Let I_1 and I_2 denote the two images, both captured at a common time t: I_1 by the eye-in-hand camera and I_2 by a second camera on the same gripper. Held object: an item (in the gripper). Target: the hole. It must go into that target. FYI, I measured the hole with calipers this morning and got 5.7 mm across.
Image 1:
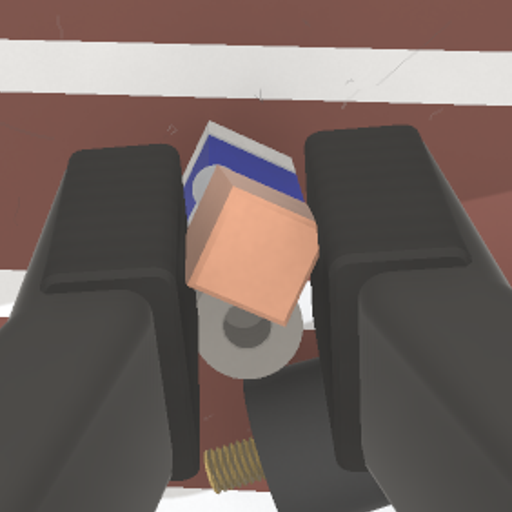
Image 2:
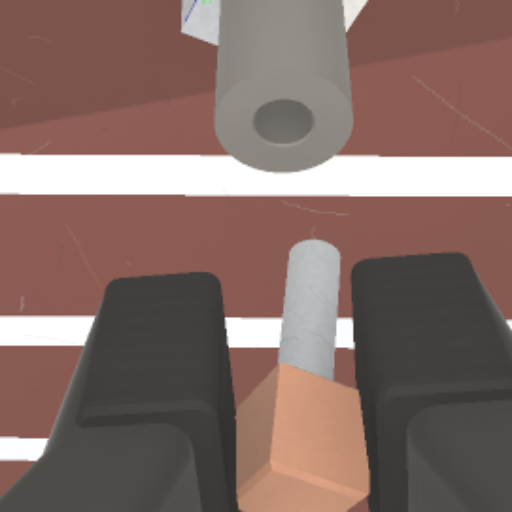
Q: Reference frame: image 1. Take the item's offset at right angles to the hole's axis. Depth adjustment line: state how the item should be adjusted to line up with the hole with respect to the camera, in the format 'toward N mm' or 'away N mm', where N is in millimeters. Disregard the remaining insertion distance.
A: away 17 mm
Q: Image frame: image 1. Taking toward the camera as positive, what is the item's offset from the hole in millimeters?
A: 17 mm
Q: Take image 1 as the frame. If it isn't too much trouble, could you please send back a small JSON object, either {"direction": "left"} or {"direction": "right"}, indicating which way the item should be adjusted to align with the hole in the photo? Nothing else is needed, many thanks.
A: {"direction": "right"}
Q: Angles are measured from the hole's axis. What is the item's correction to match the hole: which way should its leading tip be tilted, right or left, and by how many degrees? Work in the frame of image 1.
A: Right, 5 degrees
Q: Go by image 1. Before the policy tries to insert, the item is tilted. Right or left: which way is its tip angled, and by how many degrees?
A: Left, 5 degrees
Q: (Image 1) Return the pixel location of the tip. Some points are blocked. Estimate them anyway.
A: [214, 187]
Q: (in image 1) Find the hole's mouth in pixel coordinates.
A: [247, 326]
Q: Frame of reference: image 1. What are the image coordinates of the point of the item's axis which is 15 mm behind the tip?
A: [235, 218]
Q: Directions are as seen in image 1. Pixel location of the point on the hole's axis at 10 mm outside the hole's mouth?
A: [254, 359]
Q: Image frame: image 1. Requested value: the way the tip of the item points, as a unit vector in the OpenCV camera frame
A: [-0.07, -0.11, 0.99]
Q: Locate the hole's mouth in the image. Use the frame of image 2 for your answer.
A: [283, 123]
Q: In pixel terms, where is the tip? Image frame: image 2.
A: [315, 251]
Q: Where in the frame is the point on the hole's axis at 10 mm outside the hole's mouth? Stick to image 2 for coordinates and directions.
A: [284, 199]
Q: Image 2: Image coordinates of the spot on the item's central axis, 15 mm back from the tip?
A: [305, 369]
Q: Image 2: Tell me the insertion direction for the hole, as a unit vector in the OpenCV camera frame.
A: [0.05, -0.74, 0.67]
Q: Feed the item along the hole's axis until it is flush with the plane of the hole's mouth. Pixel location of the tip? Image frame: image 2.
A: [314, 242]
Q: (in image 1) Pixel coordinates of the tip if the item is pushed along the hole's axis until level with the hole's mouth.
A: [214, 184]
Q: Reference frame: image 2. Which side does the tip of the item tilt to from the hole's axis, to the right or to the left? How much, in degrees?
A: Right, 5°
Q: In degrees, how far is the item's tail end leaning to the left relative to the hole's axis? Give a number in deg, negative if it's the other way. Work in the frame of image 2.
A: 5
